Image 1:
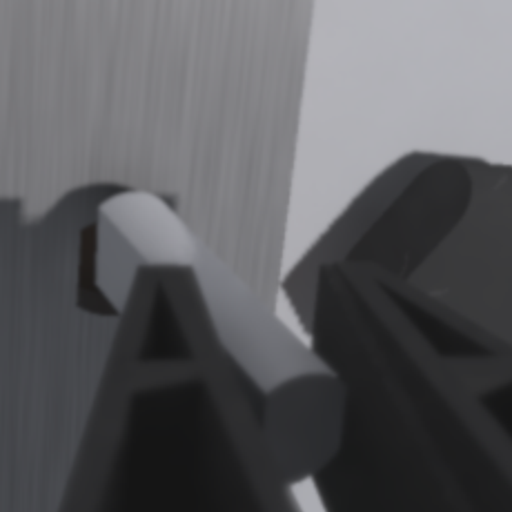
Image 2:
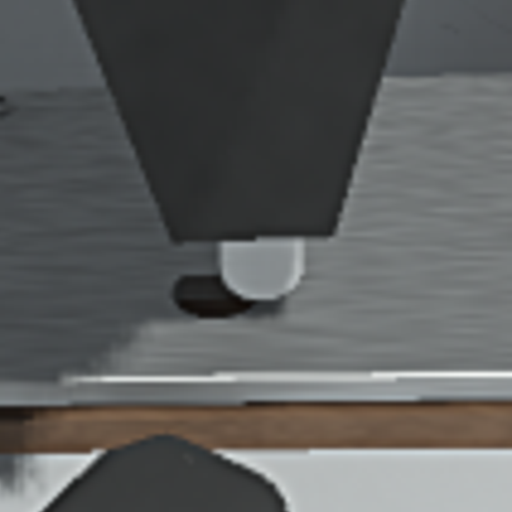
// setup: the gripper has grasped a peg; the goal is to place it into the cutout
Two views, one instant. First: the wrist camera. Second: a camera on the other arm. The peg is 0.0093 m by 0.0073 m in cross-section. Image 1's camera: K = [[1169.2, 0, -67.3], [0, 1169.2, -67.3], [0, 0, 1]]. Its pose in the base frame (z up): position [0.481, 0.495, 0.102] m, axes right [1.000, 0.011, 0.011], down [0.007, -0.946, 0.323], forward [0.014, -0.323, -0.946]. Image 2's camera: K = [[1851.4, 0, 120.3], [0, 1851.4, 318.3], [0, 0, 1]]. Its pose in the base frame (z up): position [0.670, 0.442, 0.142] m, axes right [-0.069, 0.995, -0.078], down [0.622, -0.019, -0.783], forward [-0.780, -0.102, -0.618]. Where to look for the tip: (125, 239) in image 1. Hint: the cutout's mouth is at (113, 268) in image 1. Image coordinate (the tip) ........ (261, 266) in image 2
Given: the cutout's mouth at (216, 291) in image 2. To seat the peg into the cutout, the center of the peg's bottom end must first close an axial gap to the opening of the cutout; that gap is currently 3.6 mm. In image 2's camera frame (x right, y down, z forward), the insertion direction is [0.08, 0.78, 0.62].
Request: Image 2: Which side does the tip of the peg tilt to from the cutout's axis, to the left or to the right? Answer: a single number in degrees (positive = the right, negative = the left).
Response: 0
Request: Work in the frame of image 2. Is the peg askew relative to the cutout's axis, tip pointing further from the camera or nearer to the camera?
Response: further
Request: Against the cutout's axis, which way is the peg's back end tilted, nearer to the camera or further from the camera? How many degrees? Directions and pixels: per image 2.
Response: nearer, 18°
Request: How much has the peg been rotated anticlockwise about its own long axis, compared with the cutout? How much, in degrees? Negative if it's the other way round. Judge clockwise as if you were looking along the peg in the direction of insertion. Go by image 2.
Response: +1
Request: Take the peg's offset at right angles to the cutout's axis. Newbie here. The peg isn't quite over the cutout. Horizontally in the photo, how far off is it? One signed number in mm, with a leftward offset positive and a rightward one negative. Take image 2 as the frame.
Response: -5.4 mm
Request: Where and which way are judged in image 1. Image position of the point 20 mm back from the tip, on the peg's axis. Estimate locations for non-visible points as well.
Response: (255, 385)
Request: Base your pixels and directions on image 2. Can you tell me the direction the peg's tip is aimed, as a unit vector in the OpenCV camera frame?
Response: [0.08, 0.55, 0.83]
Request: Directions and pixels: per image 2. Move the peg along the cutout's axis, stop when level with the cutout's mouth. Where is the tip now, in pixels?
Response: (262, 291)
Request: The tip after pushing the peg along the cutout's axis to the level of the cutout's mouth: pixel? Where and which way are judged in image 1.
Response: (118, 217)
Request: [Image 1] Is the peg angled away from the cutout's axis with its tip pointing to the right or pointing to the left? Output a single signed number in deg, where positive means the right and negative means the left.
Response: -18
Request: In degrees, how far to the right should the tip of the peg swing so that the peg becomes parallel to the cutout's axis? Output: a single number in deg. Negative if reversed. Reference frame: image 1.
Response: +18
